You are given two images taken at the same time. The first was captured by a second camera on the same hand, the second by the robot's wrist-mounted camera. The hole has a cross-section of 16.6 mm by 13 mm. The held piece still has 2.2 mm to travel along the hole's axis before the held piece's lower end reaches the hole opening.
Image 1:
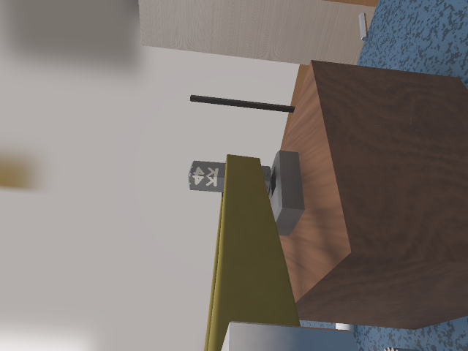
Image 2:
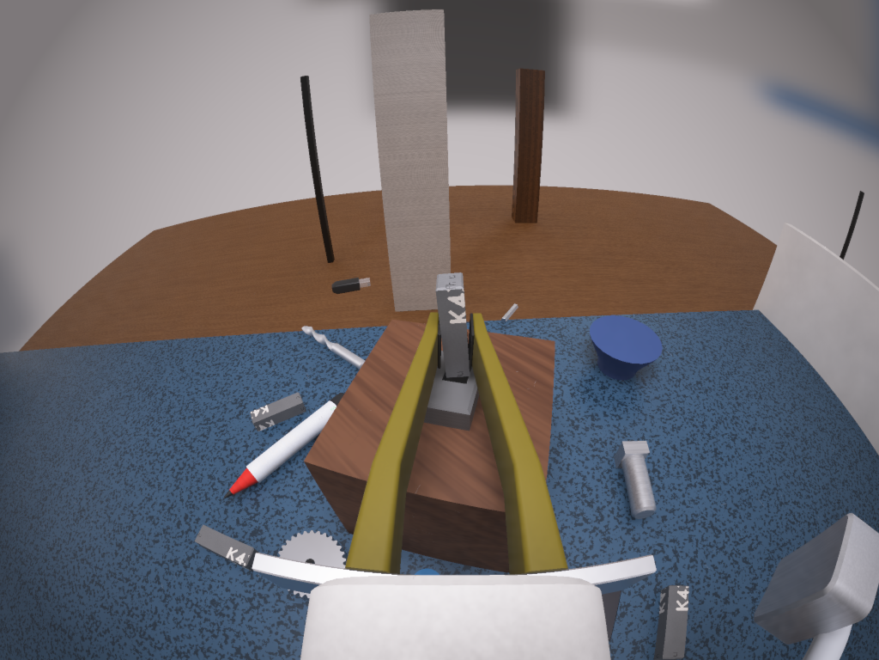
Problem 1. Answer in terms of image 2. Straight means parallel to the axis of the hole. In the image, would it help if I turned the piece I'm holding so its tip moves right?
No

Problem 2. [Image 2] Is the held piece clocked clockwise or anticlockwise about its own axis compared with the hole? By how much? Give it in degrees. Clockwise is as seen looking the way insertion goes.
Anticlockwise, 14 deg

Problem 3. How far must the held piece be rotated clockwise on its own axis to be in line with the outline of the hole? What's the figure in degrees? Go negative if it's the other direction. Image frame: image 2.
14

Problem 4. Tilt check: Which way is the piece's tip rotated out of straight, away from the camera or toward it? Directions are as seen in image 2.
The tip is rotated 2° toward the camera.

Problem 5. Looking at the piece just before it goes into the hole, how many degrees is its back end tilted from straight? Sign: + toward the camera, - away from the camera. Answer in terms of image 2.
-2°
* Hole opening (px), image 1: (273, 181)
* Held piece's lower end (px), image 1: (270, 181)
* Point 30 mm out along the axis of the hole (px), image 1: (226, 176)
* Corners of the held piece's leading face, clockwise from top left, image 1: (270, 168), (271, 181), (269, 194), (268, 180)
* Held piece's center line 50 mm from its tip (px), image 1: (192, 175)
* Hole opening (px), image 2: (457, 371)
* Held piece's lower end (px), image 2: (458, 368)
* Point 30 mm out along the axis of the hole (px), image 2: (457, 325)
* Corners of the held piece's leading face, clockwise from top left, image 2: (448, 360), (467, 359), (468, 376), (448, 377)
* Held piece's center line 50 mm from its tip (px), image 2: (449, 282)
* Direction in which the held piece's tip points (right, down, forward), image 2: [0.09, 0.82, 0.57]
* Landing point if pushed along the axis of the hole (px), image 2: (458, 371)
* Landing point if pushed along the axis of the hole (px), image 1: (273, 181)
